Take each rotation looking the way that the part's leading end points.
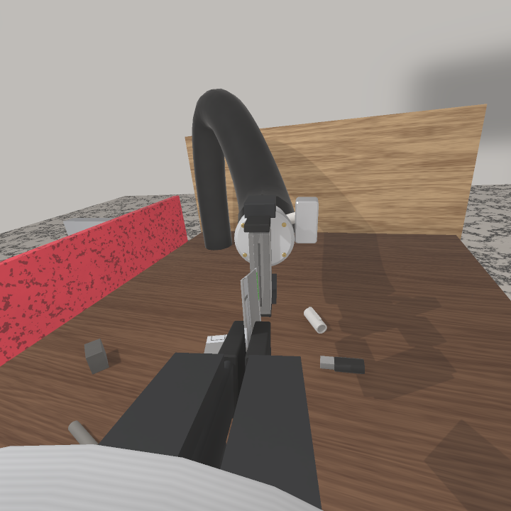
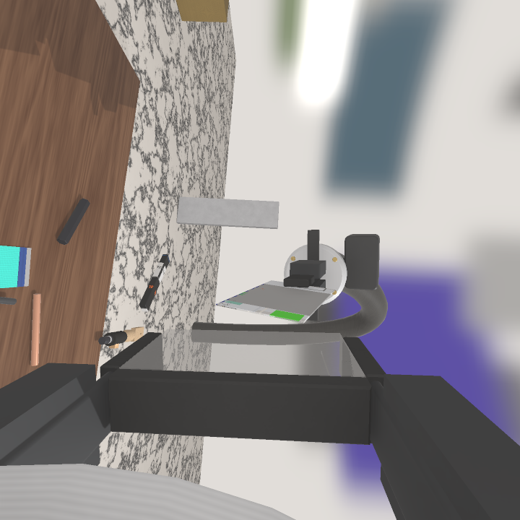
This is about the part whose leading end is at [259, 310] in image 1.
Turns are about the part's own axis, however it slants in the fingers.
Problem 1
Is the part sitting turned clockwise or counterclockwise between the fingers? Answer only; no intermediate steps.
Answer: Counterclockwise
